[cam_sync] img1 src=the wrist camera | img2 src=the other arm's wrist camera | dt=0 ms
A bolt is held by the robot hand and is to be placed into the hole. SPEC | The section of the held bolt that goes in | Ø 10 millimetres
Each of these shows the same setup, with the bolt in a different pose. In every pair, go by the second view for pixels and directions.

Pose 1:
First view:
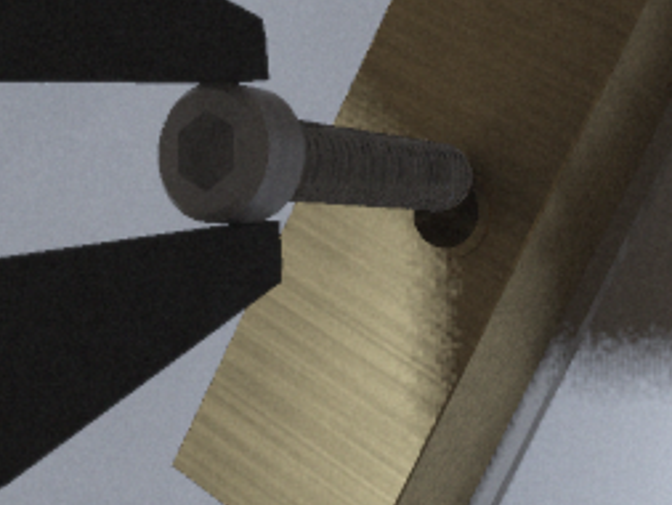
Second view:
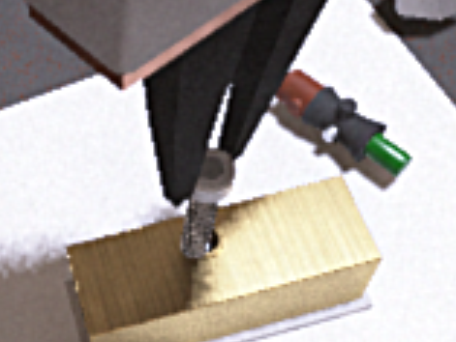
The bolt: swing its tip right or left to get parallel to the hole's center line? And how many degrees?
right, 3 degrees
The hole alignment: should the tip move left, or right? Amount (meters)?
right, 0.0033 m
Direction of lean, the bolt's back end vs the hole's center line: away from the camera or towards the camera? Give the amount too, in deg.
towards, 3 degrees
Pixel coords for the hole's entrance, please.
[204, 239]
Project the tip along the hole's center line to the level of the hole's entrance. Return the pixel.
[194, 248]

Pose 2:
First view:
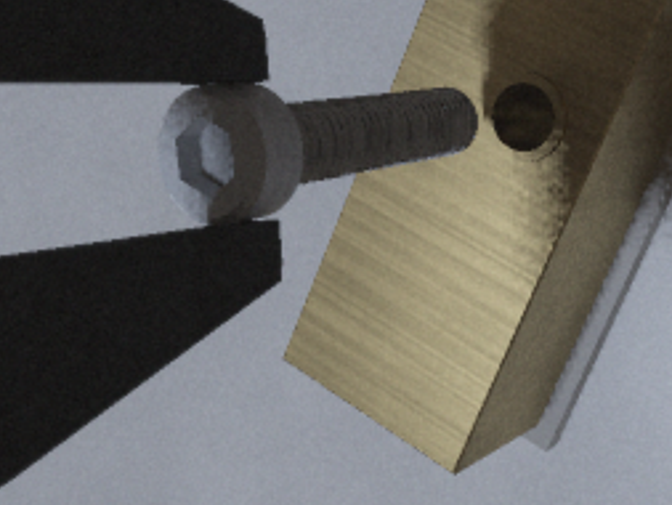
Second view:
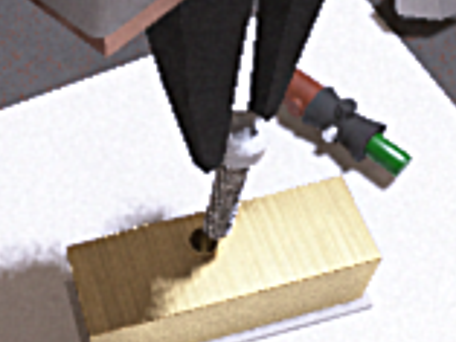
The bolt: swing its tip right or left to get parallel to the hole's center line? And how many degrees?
right, 4 degrees
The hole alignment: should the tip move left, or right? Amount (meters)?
left, 0.0039 m
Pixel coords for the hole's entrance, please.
[204, 239]
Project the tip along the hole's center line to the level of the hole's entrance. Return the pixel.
[214, 248]
